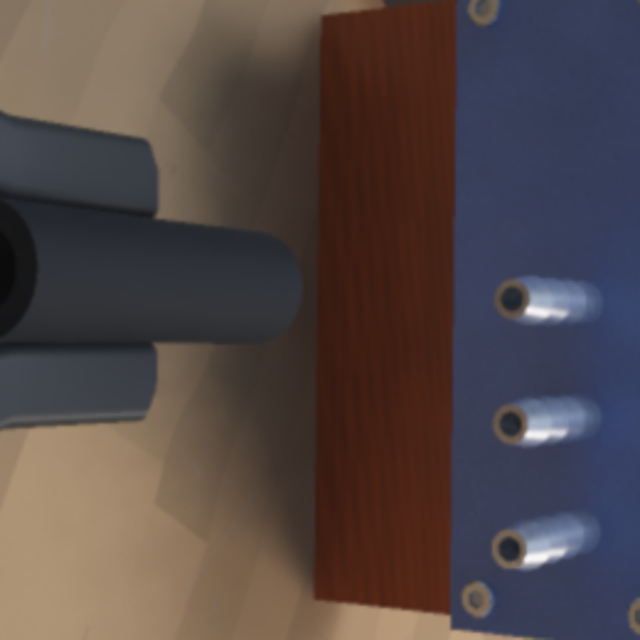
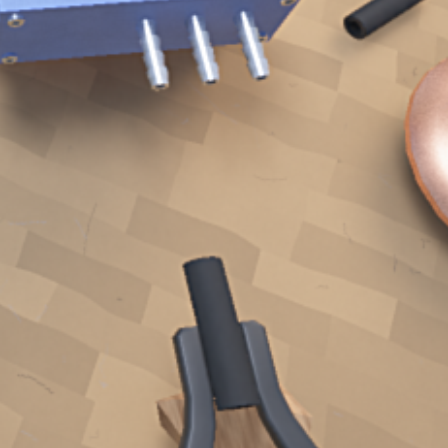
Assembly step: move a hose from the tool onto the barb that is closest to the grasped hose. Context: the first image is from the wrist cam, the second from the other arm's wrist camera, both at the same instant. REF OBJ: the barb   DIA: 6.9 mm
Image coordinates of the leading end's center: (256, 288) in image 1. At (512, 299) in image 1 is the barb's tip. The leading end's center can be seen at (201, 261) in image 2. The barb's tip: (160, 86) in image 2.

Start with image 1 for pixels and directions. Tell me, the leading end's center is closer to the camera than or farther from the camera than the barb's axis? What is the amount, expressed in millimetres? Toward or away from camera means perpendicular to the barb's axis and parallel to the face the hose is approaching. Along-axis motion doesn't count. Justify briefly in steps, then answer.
Image 1: leading end at (256, 288), barb at (512, 299)
Image 2: leading end at (201, 261), barb at (160, 86)
Let g be the gap along the axis, d the offset away from image 1's camera, and s the offset downward in image 1
s ≈ 0.6 mm
In image 1 it looks 26.5 mm out along the axis: 0.45 g + 0.89 d = 26.5
In image 2 it looks 52.9 mm out along the axis: 0.93 g + 0.34 d + 0.14 s = 52.9
Solving: g = 56.3 mm, d = 1.3 mm
So: Farther, 1.3 mm

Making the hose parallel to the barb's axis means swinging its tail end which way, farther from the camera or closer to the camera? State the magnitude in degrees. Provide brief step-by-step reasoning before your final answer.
Leading end at (256, 288)
30 mm back along its center line: (60, 274)
If it were straight, that would be at (47, 275)
The difference has a component of 12.4 px closer to the camera
At about 8.7 px/mm, that's 12.4 / 8.7 = 1.4 mm
Its tail end leans asin(1.4 / 30) = 3° that way, so its leading end points farther from the camera
So: Farther, 3°
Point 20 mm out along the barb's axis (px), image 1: (440, 294)
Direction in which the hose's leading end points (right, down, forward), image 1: [0.44, 0.01, 0.90]
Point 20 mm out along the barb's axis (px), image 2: (174, 144)
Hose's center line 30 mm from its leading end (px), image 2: (229, 370)
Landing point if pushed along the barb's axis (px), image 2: (160, 88)
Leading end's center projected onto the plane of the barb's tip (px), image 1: (501, 303)

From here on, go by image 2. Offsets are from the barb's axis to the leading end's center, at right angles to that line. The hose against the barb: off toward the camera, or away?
away

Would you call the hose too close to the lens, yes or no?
No

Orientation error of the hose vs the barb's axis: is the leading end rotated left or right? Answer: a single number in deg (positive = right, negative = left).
-1
